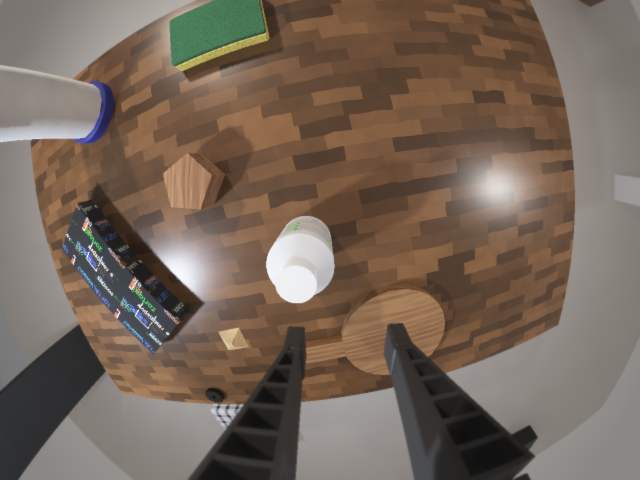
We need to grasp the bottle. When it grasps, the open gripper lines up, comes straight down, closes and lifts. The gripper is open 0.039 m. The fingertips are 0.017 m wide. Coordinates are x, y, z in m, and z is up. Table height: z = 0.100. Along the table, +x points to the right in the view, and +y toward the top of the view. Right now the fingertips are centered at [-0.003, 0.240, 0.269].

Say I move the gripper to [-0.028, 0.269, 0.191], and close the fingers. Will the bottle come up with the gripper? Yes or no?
No

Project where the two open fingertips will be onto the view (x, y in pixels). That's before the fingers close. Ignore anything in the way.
[276, 240] and [330, 240]

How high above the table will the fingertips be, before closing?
0.091 m
